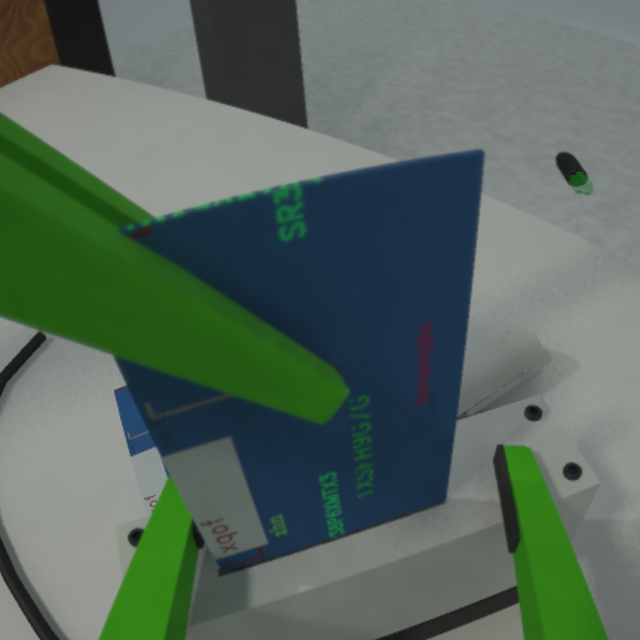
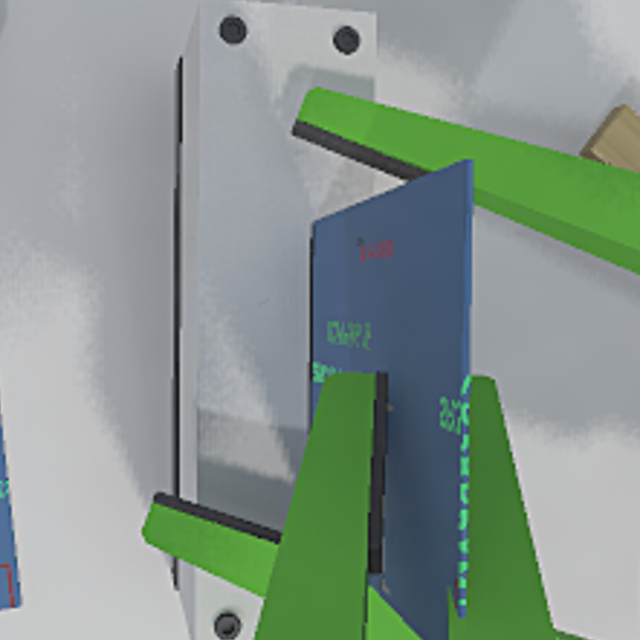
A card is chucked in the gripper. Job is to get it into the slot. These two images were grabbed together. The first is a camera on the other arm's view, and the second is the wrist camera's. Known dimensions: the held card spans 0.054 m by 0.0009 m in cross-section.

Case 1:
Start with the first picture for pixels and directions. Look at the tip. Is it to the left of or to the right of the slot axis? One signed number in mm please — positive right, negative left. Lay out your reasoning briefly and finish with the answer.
Tip at (335, 535), slot at (333, 536)
Gap along the axis ≈ 0.2 mm
Pushed straight in, it lands at (335, 535)
Its miss has a component of 2.2 px right
Scale that way ≈ 4.42 px/mm
Offset = 2.2 / 4.42 = 0.5 mm
Answer: +0.5

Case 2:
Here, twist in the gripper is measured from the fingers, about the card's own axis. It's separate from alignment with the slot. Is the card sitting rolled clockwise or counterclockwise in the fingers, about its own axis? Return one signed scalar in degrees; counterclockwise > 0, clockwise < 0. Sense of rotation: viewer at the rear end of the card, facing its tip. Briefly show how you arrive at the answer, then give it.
Across its tip, its midline runs from (227, 569) to (440, 500)
Square in the fingers, that would run from (227, 569) to (440, 500)
So it's rolled about 0°
Answer: 0

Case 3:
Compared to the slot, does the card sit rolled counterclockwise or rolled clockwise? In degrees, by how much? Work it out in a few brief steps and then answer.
Across its tip, its midline runs from (227, 569) to (440, 500)
Matched to the slot, that would run from (227, 569) to (440, 500)
So it's rolled about 0°
Answer: 0°
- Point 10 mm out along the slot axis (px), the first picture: (330, 514)
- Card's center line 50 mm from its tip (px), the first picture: (312, 385)
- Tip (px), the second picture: (314, 371)
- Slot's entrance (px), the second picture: (314, 374)
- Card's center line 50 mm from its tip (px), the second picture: (381, 393)
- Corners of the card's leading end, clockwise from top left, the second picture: (313, 228), (318, 229), (315, 513), (310, 513)
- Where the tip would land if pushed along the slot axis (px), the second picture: (314, 371)
